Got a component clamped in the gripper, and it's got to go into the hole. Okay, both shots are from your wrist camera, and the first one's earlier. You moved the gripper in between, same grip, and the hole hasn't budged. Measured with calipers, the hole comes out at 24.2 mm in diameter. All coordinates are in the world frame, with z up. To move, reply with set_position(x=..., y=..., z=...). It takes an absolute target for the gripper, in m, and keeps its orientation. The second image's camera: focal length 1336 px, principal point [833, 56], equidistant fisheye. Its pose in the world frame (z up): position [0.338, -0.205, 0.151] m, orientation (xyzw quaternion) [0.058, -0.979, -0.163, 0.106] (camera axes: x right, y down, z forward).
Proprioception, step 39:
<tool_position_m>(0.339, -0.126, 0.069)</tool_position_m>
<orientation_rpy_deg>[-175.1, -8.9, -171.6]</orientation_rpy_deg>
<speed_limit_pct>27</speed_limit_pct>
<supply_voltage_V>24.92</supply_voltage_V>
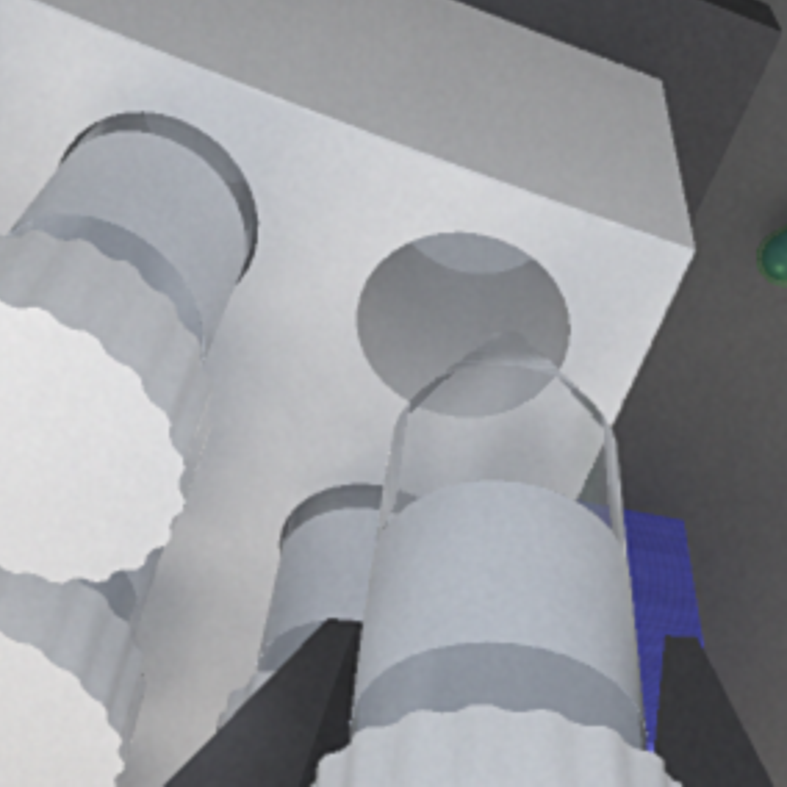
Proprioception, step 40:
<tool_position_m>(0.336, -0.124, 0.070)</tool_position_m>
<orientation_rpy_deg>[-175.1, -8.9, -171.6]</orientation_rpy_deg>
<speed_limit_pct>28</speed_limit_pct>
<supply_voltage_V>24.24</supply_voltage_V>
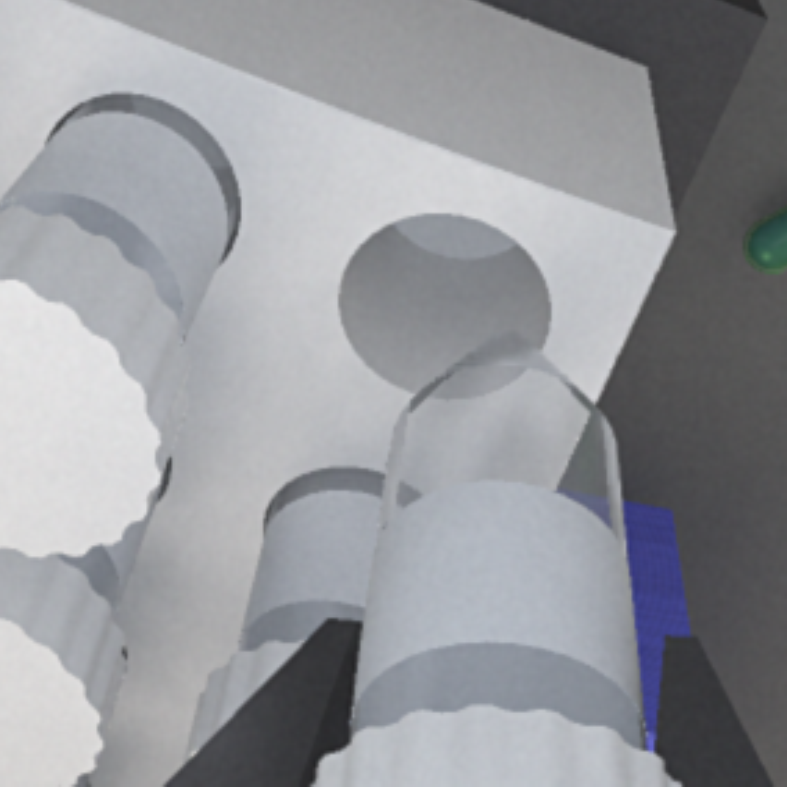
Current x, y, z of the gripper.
(0.336, -0.124, 0.070)
